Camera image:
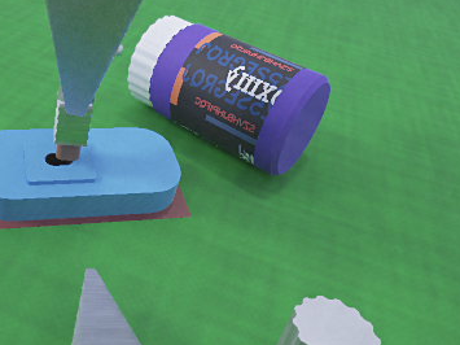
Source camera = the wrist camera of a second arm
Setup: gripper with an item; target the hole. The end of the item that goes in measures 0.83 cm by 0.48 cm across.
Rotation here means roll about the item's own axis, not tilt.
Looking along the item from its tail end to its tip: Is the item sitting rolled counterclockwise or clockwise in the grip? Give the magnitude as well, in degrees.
Counterclockwise, 11°
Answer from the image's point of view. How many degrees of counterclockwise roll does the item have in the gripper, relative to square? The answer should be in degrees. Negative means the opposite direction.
11
